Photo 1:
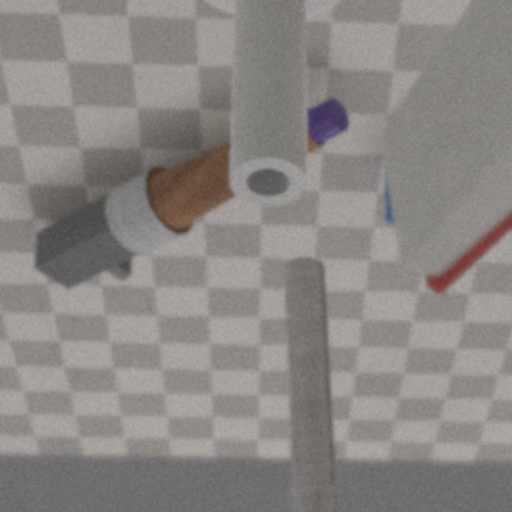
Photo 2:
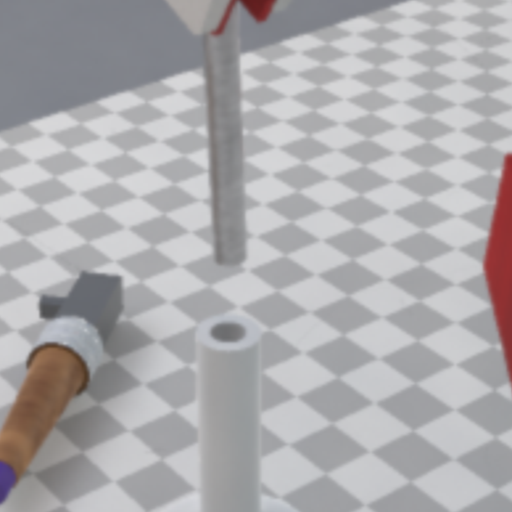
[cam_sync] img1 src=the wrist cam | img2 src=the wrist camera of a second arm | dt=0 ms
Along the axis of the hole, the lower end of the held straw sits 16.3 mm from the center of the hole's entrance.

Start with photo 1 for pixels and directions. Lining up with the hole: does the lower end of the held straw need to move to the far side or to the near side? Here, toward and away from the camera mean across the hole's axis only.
far side
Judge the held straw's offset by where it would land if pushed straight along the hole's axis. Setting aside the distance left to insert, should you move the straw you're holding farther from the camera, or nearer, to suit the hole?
Farther
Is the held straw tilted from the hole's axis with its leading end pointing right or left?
left
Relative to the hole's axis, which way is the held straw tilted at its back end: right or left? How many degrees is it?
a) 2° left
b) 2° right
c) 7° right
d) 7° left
b
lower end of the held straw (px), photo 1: (304, 268)
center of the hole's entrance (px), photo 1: (268, 182)
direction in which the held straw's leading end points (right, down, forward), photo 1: [-0.04, -0.90, 0.44]
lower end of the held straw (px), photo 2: (229, 256)
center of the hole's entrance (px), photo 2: (228, 332)
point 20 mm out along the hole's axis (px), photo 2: (227, 204)
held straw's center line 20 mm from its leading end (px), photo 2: (224, 119)
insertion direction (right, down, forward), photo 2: [0.04, 0.90, 0.44]
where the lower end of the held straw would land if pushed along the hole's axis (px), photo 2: (231, 361)
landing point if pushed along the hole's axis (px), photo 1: (304, 151)
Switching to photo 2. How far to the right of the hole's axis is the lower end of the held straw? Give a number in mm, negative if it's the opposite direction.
0
